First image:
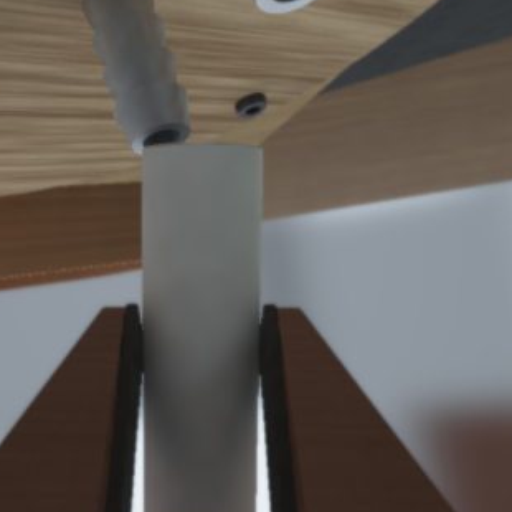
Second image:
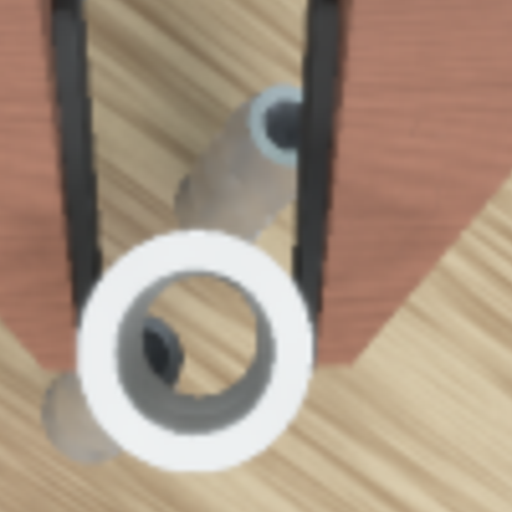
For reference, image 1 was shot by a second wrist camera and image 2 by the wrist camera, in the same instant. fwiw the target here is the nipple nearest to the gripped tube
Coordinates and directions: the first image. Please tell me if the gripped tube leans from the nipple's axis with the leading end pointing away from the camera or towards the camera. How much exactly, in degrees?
17.9 degrees towards
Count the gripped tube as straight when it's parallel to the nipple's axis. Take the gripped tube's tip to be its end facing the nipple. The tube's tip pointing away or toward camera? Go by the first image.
toward
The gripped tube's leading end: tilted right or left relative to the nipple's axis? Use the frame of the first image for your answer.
Right
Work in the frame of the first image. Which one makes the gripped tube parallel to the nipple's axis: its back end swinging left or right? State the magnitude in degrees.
18.4 degrees right
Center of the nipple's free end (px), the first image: [161, 139]
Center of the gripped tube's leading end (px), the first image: [202, 148]
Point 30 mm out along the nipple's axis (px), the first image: [249, 417]
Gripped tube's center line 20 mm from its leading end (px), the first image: [200, 336]
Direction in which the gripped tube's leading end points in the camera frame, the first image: [0.00, -1.00, -0.10]
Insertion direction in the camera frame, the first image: [-0.28, -0.93, 0.23]
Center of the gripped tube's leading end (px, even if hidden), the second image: [199, 336]
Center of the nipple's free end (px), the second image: [143, 355]
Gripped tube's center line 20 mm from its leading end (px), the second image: [197, 343]
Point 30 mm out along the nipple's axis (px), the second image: [272, 210]
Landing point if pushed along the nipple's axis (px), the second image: [189, 347]
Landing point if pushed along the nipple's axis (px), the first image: [194, 126]
